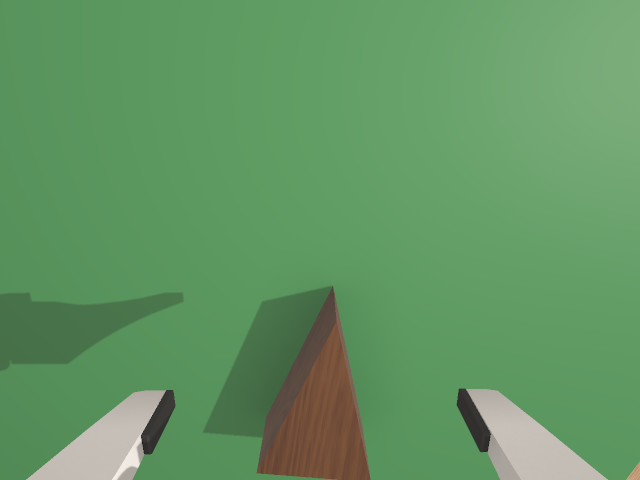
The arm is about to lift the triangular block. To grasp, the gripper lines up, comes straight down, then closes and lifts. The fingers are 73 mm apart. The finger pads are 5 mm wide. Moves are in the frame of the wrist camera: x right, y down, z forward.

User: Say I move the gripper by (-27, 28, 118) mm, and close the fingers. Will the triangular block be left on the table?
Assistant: Yes.

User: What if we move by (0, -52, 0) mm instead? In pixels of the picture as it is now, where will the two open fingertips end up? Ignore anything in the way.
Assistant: (175, 197) and (457, 197)

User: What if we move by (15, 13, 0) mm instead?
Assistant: (234, 445) and (515, 444)

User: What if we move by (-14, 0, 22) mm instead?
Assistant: (158, 367) and (387, 367)

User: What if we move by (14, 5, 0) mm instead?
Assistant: (227, 414) and (509, 413)

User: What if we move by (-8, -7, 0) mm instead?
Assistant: (145, 368) and (427, 367)

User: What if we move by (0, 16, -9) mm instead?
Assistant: (160, 479) and (470, 477)

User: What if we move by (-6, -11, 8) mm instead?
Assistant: (163, 345) and (425, 344)

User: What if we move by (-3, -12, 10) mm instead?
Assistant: (179, 340) and (435, 339)
